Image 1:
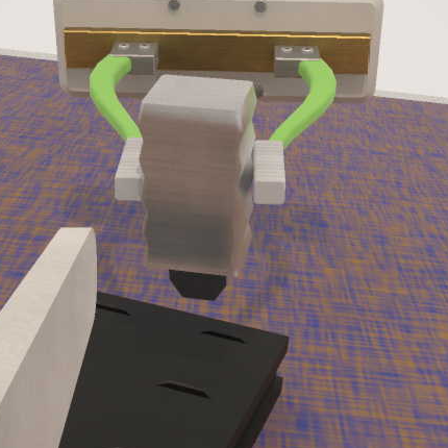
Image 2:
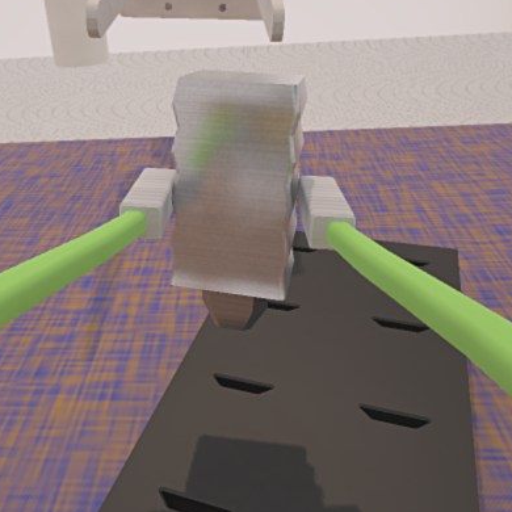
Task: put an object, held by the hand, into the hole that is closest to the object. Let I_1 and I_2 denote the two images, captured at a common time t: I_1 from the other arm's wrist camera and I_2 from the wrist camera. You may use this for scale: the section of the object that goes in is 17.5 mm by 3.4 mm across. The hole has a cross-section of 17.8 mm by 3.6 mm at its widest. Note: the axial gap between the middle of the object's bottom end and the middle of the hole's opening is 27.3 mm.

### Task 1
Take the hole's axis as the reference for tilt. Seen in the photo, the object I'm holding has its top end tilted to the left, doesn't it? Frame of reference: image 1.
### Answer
Yes

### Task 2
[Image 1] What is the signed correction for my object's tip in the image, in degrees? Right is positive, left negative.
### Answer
-5°

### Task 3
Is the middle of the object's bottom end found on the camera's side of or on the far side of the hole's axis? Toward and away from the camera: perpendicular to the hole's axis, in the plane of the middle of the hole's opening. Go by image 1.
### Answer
far side

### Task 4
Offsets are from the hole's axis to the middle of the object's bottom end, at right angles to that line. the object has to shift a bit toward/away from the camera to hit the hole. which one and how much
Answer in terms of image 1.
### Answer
toward, 7.5 mm

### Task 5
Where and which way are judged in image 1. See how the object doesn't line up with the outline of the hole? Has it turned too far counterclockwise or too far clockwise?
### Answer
counterclockwise

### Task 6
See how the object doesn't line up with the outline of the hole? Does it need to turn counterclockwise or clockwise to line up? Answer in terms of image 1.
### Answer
clockwise

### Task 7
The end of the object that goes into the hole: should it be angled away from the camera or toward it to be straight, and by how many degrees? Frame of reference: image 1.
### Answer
Toward the camera, 8°

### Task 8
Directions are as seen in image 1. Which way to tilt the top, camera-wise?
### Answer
Away from the camera.

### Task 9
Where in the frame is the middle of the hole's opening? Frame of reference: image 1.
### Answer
(184, 388)

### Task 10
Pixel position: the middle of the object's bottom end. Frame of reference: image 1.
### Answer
(198, 297)

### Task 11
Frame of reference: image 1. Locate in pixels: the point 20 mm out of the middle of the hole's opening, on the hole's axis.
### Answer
(190, 329)

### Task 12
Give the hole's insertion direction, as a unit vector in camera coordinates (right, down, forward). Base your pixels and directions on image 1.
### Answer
[-0.10, 0.92, 0.37]

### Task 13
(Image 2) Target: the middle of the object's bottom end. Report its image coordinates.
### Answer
(232, 327)

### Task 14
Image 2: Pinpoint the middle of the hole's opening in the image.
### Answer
(241, 384)

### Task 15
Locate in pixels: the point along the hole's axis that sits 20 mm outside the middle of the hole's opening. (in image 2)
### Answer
(238, 330)

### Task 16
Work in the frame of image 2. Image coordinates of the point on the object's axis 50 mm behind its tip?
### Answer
(241, 141)

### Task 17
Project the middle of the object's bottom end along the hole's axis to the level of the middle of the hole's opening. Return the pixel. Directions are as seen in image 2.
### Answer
(236, 404)

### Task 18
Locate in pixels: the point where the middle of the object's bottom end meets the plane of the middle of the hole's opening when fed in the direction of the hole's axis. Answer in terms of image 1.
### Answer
(190, 376)
